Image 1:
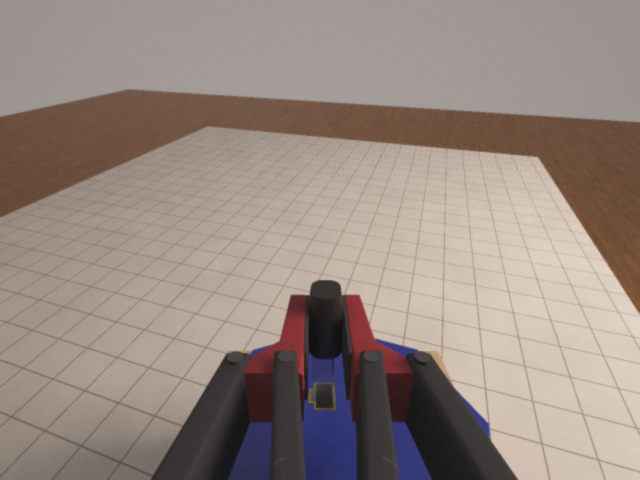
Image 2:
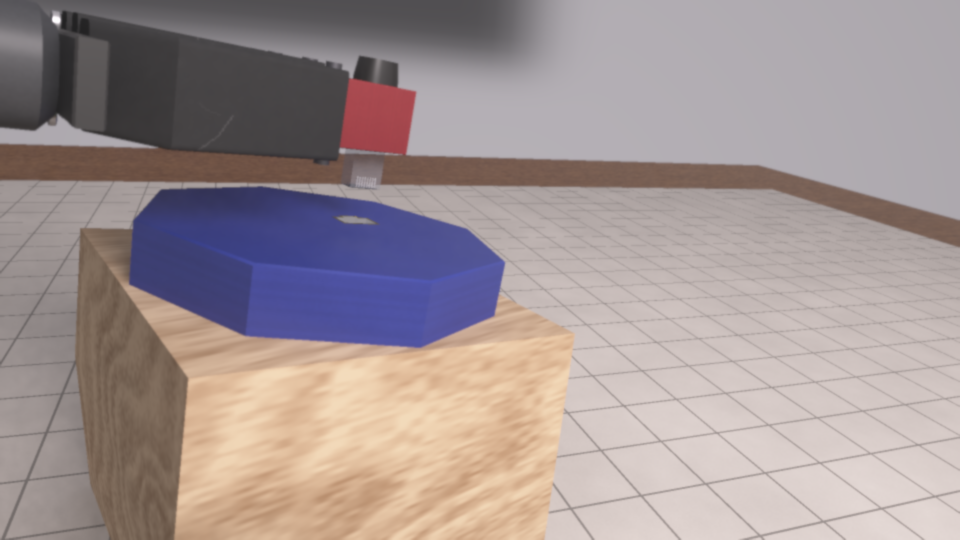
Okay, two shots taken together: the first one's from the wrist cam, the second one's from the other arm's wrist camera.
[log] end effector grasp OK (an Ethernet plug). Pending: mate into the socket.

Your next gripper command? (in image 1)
It's lined up and straight, so guide it straight in.
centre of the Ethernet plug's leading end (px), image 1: (324, 375)
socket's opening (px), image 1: (324, 395)
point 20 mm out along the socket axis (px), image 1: (325, 360)
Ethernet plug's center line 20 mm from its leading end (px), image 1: (325, 337)
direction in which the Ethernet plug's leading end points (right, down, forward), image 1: [0.00, 0.91, 0.41]
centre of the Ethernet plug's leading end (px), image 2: (360, 186)
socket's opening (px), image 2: (356, 220)
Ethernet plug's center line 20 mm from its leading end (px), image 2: (368, 128)
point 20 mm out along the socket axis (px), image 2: (364, 164)
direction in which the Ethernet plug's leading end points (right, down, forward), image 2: [-0.19, 0.95, 0.24]
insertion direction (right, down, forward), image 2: [-0.19, 0.95, 0.24]
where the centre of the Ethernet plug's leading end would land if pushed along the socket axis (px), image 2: (355, 220)
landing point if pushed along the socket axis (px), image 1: (324, 396)
